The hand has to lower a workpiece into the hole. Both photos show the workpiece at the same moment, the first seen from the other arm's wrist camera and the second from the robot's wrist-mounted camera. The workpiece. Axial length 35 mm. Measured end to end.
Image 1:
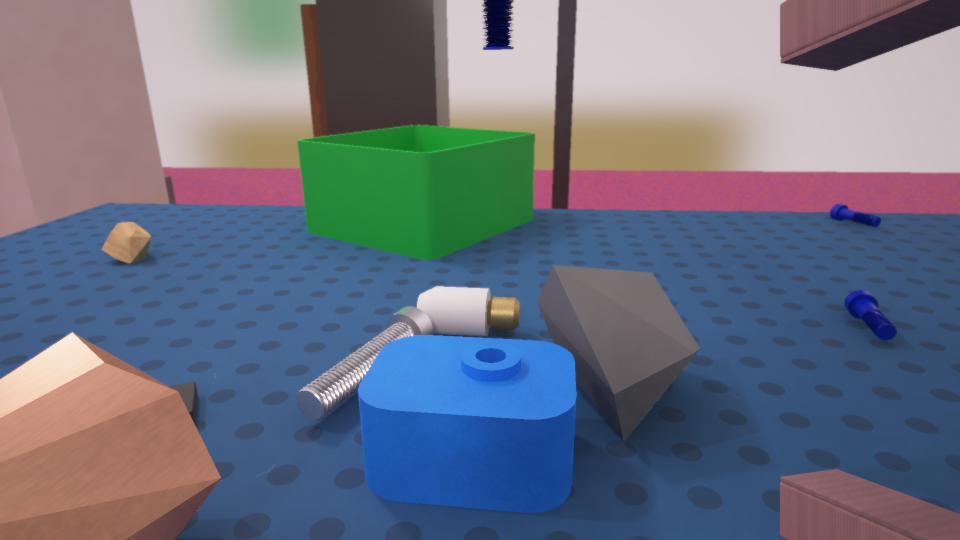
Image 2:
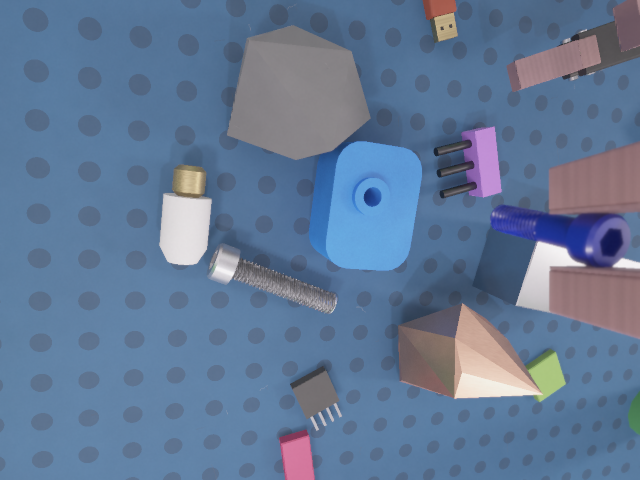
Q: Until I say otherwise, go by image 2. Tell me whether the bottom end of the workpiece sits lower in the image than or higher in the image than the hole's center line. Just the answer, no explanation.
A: higher

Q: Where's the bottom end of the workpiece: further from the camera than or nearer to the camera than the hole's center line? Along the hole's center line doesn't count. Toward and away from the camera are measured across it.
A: further

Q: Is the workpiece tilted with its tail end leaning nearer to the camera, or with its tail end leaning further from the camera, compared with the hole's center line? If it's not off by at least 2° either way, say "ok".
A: ok

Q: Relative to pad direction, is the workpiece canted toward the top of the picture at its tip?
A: yes

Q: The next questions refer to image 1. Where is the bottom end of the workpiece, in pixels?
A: [498, 49]

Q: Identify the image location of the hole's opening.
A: [490, 355]

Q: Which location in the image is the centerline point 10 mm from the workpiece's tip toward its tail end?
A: [497, 4]

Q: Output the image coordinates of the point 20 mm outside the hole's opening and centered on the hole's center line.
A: [490, 292]

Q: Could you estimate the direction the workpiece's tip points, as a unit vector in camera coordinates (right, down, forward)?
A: [0.03, 0.94, 0.34]

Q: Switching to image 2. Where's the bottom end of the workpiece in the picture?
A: [500, 217]

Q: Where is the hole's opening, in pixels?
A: [372, 197]

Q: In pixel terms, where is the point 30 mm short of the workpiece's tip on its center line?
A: [592, 238]

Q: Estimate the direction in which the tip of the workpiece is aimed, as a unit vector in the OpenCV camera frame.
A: [-0.31, -0.20, 0.93]

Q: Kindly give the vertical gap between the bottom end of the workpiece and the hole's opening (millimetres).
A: 84.5 mm

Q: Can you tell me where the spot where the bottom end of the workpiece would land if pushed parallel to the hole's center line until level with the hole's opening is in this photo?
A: [377, 192]

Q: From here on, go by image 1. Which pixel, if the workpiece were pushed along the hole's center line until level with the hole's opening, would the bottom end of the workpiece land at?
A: [497, 359]
